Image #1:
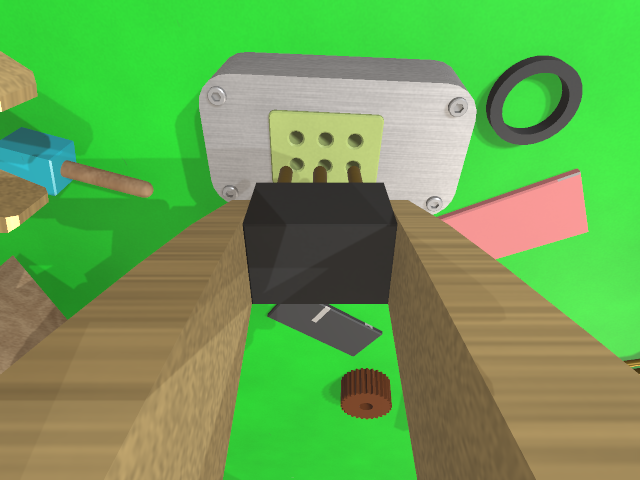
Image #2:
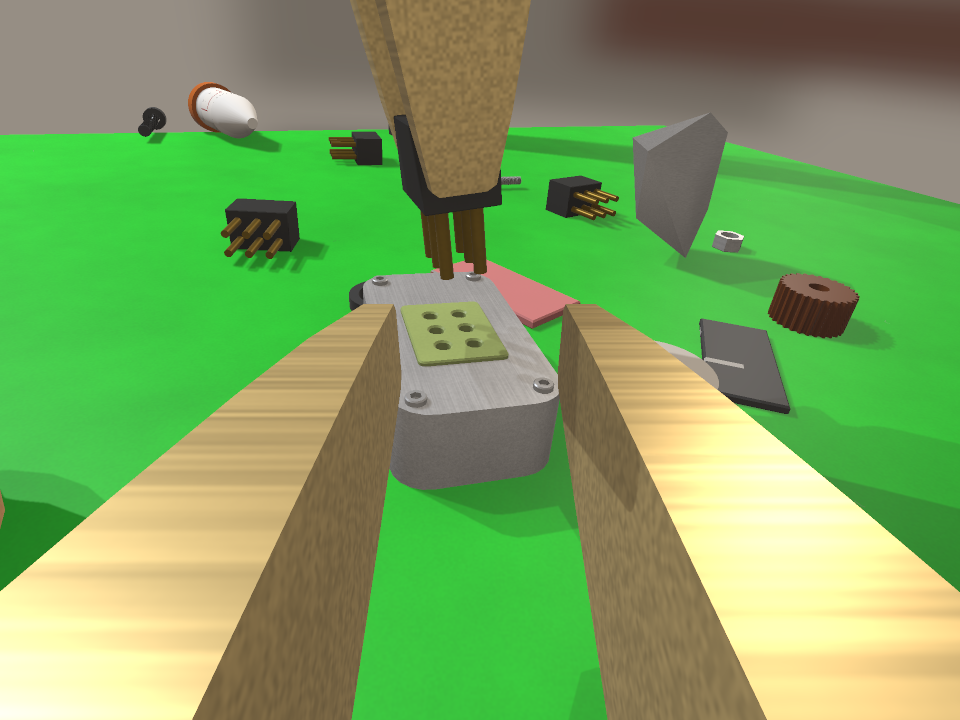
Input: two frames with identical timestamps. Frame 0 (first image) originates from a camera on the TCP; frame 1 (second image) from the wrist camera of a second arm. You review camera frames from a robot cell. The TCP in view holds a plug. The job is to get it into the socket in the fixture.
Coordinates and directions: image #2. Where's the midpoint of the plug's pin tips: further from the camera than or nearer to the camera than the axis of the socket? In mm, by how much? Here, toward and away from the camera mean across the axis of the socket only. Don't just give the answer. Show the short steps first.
Image #2: tip at (455, 263), socket at (451, 328)
Image #1: tip at (319, 187), socket at (324, 153)
Let g be the gap along the axis, d the offset away from image #2's camera, and s the offset to the right in image #2
s ≈ 0.0 mm
In image #2 it looks 15.8 mm out along the axis: 0.88 g + 0.48 d = 15.8
In image #1 it looks -0.2 mm across the axis (right is positive): 0.98 d - 0.18 s = -0.2
Solving: g = 18.1 mm, d = -0.2 mm
So: 0.2 mm nearer
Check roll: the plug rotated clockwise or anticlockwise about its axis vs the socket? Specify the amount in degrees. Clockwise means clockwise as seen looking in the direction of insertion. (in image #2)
2° anticlockwise
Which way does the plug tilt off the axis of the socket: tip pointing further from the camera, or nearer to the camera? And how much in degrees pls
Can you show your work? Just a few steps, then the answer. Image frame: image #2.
If it were straight, the plug would be seen about 68° from end-on
It's seen about 70° from end-on
Its rear end leans 70 - 68 = 2° further from the camera, so its tip points nearer to the camera
So: 2° nearer
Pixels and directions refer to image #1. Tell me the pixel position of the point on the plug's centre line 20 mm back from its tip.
(319, 229)
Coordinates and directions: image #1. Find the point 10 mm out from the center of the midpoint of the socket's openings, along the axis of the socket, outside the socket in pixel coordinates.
(322, 171)
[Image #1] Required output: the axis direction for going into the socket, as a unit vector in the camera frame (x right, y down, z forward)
[0.06, -0.63, 0.78]
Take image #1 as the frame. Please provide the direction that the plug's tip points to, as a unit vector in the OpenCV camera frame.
[0.00, -0.53, 0.85]
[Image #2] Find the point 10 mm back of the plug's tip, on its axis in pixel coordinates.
(451, 223)
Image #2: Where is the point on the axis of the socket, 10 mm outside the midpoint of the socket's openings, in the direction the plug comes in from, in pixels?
(453, 293)
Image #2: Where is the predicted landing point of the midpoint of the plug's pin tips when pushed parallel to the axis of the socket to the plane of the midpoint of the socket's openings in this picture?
(451, 328)
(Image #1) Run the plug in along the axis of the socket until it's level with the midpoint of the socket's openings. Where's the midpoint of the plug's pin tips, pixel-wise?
(324, 153)
